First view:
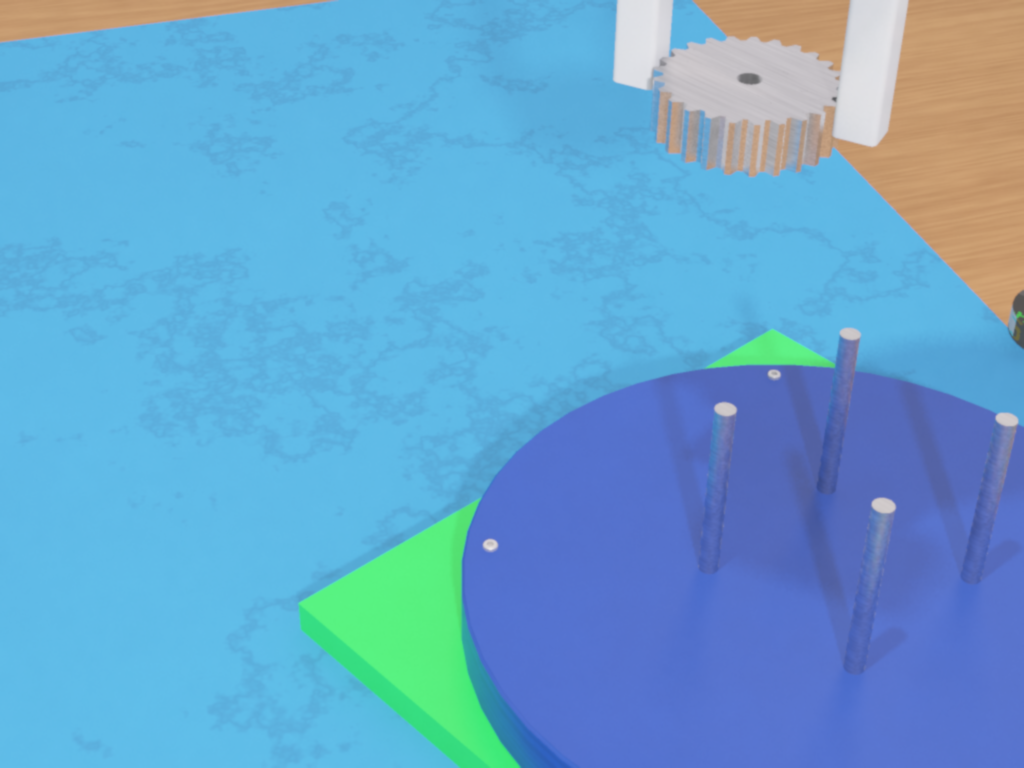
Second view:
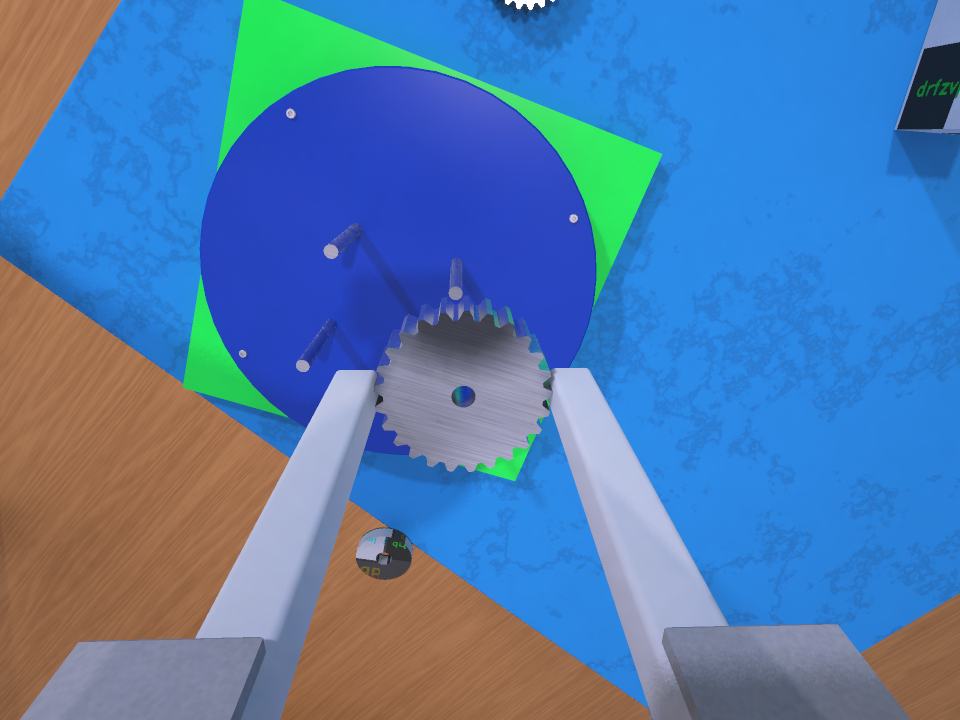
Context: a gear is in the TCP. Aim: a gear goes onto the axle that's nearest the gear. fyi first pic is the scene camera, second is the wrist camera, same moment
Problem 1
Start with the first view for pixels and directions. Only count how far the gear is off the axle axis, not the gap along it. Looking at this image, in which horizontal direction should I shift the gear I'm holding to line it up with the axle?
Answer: To the right.
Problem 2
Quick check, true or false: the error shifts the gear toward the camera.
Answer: False
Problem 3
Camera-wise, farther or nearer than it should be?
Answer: Farther
